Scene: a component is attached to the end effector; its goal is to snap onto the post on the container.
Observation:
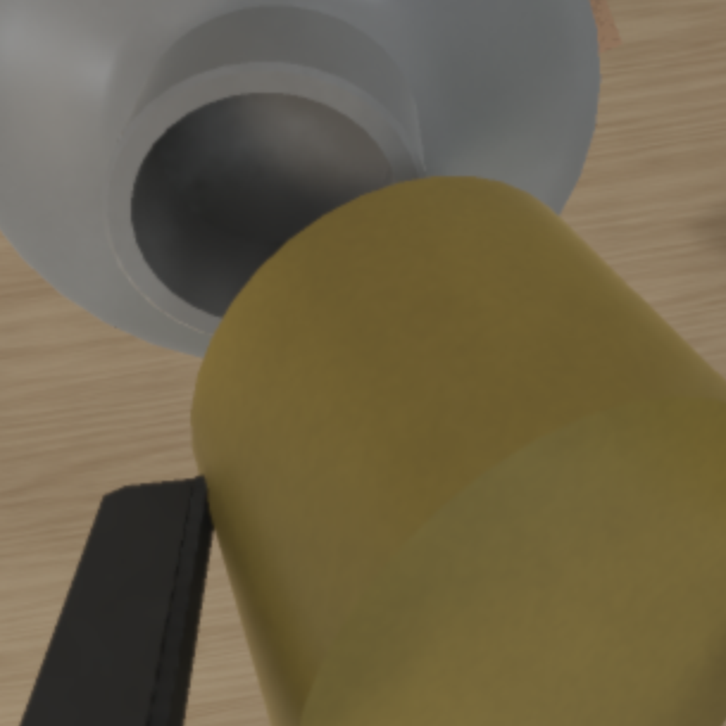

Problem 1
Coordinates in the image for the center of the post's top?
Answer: (267, 213)

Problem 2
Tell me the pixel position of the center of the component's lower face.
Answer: (406, 368)

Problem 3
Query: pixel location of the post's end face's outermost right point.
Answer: (421, 213)

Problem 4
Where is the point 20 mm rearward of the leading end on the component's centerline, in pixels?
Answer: (508, 537)

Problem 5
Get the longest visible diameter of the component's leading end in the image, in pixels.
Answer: 445

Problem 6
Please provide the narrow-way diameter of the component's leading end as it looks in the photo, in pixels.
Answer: 319

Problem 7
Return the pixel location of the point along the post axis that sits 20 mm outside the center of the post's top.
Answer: (247, 344)

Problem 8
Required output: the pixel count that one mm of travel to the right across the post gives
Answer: 9.9

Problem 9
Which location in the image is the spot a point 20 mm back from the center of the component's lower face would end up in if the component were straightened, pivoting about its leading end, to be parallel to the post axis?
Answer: (419, 559)

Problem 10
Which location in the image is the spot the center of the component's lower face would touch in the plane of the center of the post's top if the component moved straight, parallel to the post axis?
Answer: (399, 268)

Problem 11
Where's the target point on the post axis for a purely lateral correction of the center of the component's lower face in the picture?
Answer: (253, 308)

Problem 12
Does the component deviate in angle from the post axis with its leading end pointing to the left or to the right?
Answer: left

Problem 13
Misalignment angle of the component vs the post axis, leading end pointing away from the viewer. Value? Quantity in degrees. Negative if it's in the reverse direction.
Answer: +1.5

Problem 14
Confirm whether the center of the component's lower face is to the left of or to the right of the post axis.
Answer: right

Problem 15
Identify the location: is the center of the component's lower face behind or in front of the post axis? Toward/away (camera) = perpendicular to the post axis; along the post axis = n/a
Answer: behind

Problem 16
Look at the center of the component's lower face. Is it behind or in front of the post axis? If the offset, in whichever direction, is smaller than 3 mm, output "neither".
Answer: behind
